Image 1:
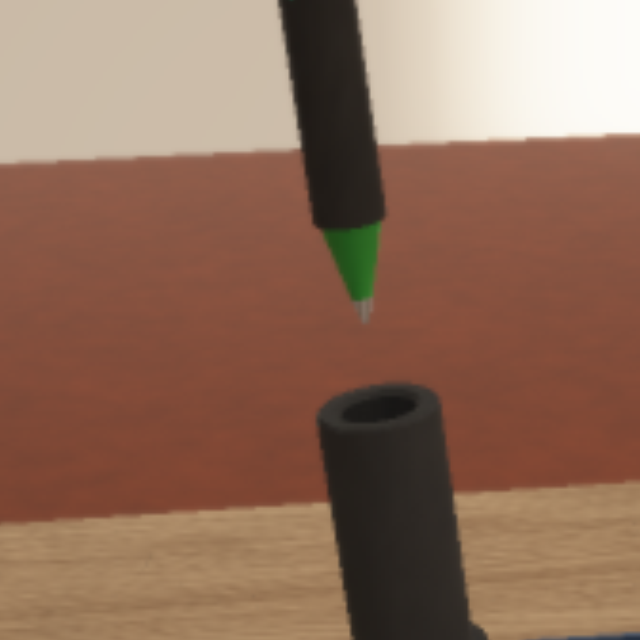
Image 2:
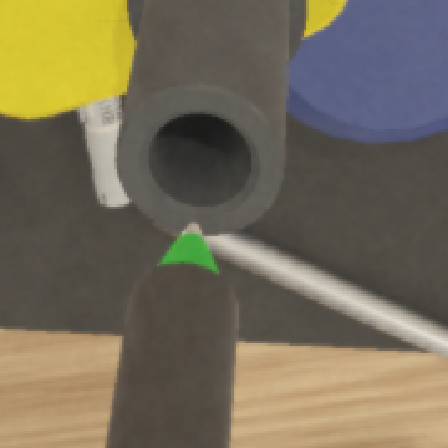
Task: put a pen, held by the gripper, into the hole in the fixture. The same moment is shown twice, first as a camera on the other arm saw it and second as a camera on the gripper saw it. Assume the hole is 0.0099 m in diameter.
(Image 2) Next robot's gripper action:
It's lined up and straight, so guide it straight in.
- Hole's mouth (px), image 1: [377, 405]
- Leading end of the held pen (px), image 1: [365, 322]
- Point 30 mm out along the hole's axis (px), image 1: [343, 181]
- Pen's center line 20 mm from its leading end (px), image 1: [342, 170]
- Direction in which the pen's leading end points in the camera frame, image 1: [0.12, 0.93, 0.33]
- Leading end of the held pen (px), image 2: [193, 227]
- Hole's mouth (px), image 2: [199, 165]
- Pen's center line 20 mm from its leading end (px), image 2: [179, 352]
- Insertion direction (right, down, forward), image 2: [-0.01, -0.66, 0.75]
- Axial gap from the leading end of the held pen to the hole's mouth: 11 mm
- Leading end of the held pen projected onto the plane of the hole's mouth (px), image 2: [200, 165]
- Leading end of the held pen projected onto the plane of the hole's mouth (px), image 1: [378, 405]
